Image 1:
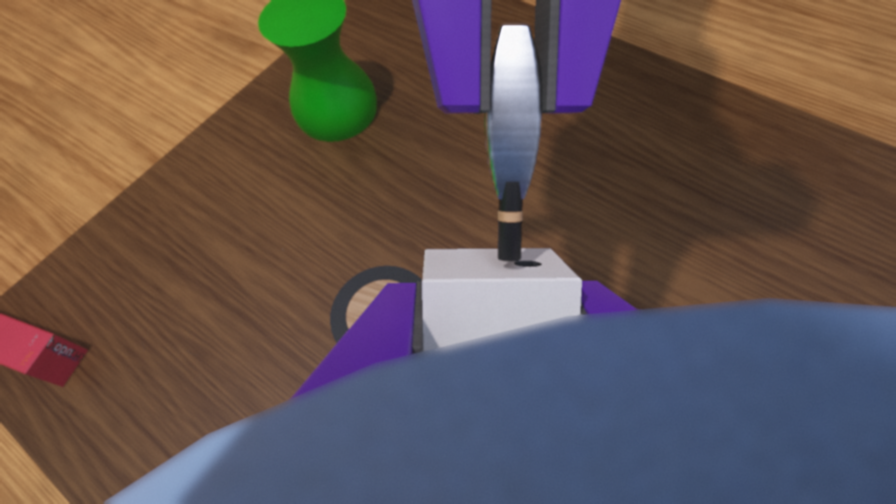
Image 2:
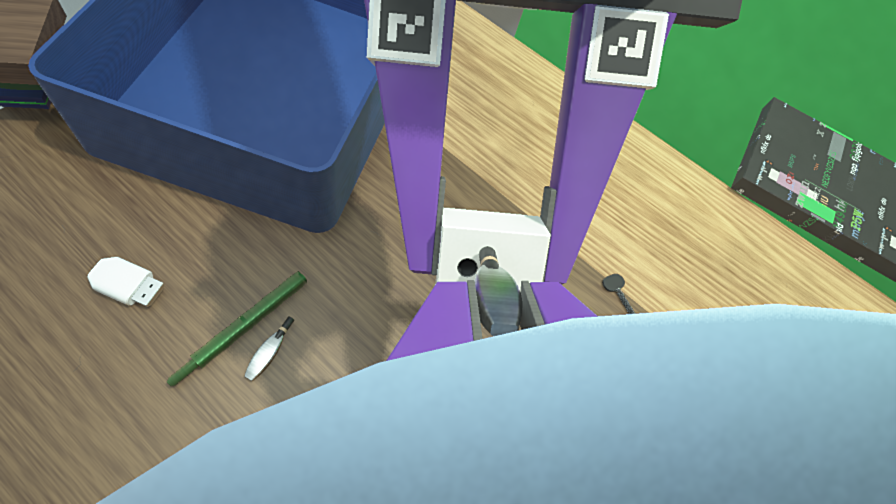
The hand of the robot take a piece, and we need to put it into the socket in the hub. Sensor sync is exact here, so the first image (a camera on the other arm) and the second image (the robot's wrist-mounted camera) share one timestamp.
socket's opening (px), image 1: [527, 263]
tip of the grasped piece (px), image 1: [509, 259]
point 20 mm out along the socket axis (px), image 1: [531, 153]
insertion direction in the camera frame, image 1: [0.00, 0.97, 0.22]
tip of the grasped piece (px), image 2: [487, 253]
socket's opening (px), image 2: [467, 267]
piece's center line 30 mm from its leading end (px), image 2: [499, 310]
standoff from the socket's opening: 2.1 mm
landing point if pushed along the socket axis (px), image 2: [486, 250]
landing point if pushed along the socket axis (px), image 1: [509, 270]
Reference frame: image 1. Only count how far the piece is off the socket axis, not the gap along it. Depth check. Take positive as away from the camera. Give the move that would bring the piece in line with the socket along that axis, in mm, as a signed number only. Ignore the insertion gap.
+5.5
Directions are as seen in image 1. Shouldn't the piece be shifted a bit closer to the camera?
No
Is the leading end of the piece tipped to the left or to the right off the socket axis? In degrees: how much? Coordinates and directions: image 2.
0°
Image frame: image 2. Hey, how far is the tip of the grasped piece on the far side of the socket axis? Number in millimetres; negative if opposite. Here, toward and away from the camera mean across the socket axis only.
-3.6
